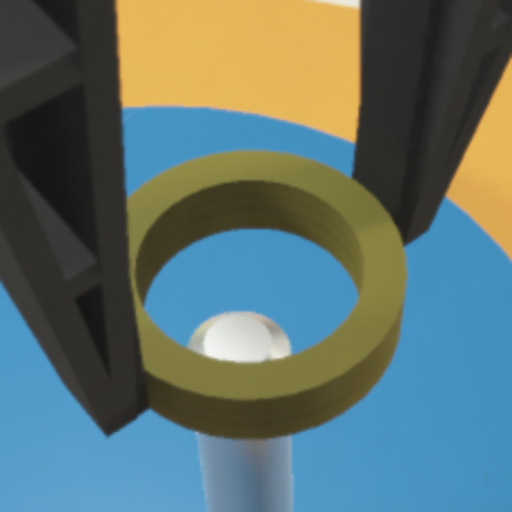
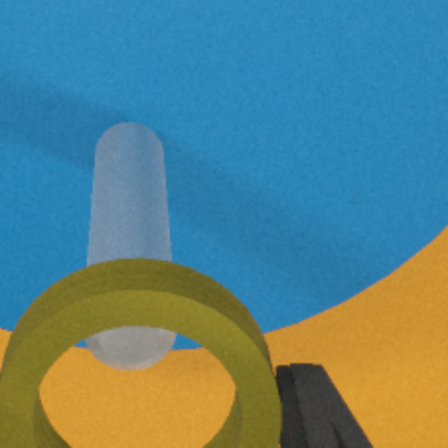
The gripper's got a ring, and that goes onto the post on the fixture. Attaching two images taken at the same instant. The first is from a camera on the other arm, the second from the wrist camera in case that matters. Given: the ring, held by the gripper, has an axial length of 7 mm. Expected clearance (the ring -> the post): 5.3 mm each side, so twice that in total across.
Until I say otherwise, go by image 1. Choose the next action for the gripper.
It's lined up and straight, so slide it straight on.
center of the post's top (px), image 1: [237, 342]
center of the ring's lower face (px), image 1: [252, 313]
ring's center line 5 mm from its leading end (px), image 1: [250, 282]
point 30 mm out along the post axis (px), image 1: [223, 138]
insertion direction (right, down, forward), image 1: [-0.01, 0.51, 0.86]
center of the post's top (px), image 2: [129, 336]
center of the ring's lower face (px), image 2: [137, 381]
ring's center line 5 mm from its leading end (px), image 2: [137, 408]
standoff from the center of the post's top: 6.4 mm
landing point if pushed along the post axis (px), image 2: [136, 350]
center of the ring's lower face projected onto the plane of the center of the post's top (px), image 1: [254, 349]
